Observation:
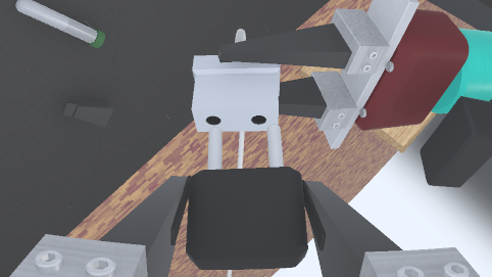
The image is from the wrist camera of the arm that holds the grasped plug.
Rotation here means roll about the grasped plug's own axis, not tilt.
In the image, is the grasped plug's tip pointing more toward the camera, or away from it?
away
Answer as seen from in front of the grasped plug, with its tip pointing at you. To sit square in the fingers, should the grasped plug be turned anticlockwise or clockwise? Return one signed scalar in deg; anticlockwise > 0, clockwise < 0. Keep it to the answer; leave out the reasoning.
+5
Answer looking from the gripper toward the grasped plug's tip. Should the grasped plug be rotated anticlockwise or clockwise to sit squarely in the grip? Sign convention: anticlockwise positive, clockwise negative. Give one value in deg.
-5
